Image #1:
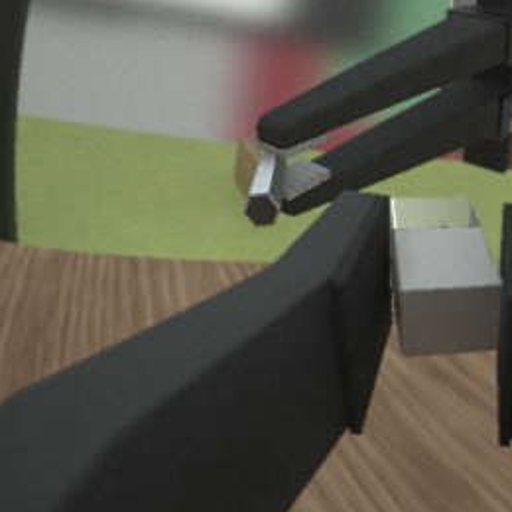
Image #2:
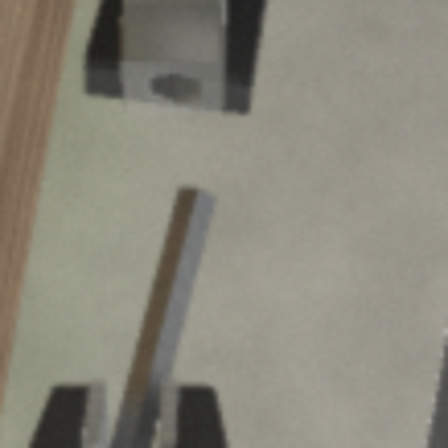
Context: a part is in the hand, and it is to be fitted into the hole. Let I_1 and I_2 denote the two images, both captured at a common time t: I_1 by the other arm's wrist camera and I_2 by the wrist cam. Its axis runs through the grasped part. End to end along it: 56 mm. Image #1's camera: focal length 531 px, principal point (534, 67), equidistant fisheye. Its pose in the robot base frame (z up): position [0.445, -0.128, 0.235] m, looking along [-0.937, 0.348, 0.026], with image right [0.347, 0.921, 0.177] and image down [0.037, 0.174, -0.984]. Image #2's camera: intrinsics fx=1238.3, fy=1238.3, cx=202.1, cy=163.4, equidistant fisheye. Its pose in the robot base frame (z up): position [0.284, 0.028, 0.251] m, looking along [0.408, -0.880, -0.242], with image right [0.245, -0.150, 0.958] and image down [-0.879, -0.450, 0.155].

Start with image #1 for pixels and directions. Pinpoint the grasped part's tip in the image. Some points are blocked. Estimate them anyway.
(261, 210)
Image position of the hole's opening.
(428, 230)
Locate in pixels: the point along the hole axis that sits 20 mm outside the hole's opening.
(417, 177)
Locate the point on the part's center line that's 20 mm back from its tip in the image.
(268, 181)
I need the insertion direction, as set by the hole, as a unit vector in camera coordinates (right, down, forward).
[0.29, 0.28, -0.91]
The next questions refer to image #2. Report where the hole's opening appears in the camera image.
(173, 89)
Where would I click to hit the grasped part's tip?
(197, 194)
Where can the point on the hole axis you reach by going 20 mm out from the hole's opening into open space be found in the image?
(171, 229)
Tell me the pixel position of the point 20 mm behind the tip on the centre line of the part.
(164, 319)
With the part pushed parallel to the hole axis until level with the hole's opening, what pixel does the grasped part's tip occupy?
(197, 187)
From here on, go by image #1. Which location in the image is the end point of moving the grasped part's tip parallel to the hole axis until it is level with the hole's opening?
(260, 214)
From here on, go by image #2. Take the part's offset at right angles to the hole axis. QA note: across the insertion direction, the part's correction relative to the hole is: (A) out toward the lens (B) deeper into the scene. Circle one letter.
A
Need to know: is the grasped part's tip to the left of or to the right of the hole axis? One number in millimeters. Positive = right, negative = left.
3.5
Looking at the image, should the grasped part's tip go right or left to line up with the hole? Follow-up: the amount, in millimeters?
Left, 3.5 mm
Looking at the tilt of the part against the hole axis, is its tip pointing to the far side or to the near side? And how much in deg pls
Near side, 6°
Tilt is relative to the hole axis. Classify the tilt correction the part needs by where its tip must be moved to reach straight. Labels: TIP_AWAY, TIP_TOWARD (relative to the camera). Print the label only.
TIP_AWAY
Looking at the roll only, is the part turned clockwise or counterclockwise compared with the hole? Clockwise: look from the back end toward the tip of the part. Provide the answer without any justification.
Clockwise
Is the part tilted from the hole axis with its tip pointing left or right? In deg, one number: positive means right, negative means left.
14
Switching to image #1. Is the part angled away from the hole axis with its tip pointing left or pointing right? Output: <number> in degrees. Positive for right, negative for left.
5
